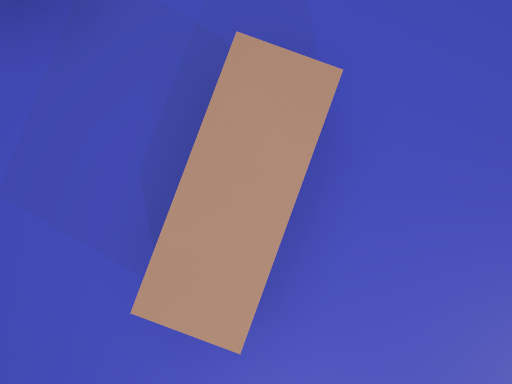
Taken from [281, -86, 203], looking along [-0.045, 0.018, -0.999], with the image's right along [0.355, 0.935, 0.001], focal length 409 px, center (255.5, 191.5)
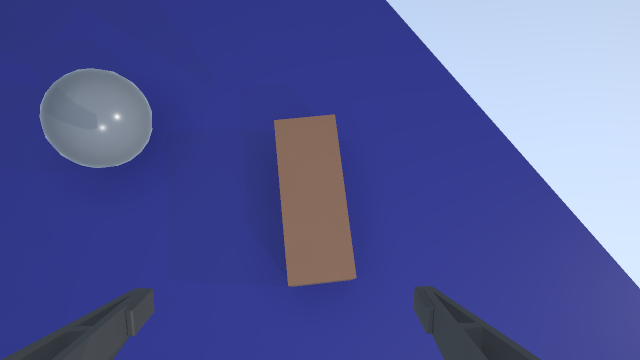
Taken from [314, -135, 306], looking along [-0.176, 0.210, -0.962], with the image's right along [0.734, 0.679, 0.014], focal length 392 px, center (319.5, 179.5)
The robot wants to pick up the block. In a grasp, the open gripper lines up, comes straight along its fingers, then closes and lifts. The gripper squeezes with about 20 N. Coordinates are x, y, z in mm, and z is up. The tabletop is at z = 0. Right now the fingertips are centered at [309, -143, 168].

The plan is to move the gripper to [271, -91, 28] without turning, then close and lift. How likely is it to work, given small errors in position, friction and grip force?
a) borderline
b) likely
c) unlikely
b

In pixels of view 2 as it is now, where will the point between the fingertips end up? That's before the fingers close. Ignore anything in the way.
[312, 203]

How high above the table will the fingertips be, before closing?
28 mm

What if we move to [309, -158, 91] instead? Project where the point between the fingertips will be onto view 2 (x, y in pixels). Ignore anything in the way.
[275, 317]

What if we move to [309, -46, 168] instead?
[459, 106]

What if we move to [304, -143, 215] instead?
[253, 287]

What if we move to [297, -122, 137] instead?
[304, 241]

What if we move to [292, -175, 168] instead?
[181, 338]

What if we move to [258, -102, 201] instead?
[251, 74]
